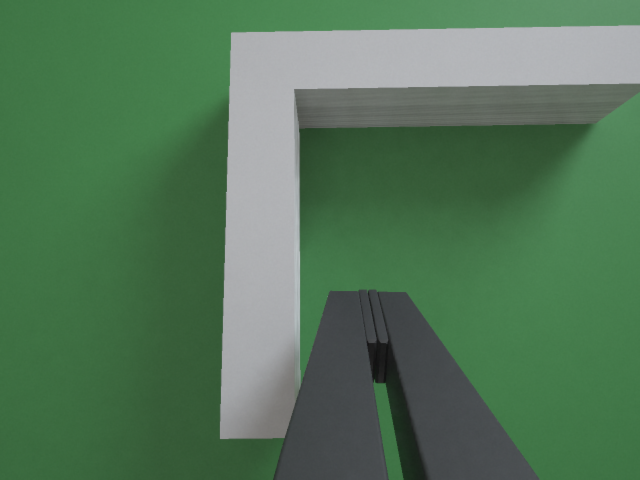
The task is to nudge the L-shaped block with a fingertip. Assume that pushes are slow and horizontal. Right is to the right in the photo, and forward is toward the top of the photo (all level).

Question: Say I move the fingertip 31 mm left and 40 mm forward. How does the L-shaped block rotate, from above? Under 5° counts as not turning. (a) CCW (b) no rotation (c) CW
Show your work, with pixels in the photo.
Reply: The push goes from [366, 307] to [242, 147].
In the photo, it goes mostly up.
The center of mass is at [359, 155]. Projected to the push's height, it's at [361, 148].
The push's line passes left of the center of mass.
Pushing up, left of the center of mass, turns it clockwise.
Answer: c
